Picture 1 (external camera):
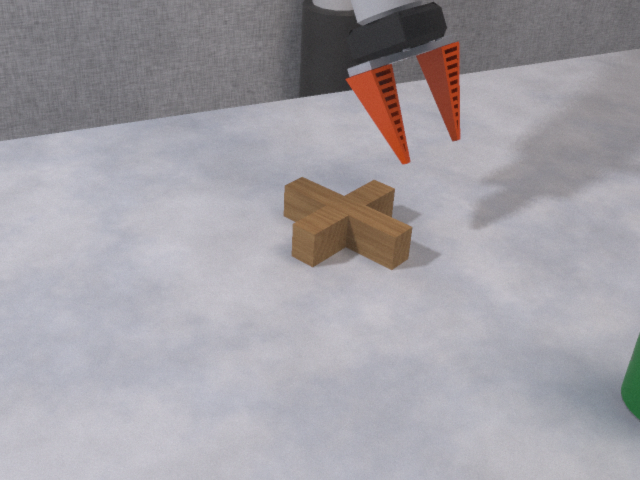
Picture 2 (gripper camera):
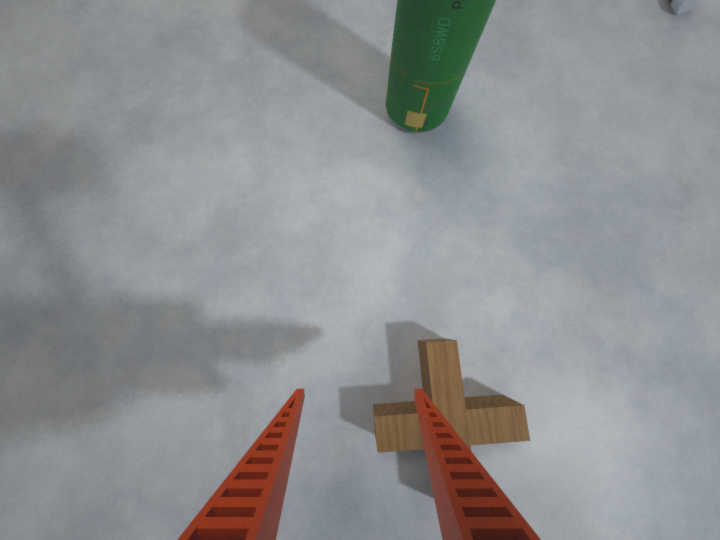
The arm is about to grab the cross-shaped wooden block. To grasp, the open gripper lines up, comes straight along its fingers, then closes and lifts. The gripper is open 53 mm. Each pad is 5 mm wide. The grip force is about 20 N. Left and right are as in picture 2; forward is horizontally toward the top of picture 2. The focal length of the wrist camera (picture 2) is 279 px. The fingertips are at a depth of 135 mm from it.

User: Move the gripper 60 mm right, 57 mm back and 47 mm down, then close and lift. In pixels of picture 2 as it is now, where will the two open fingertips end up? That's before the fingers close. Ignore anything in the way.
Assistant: (413, 473) and (500, 473)

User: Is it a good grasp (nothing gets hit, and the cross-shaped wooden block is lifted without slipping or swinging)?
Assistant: Yes.
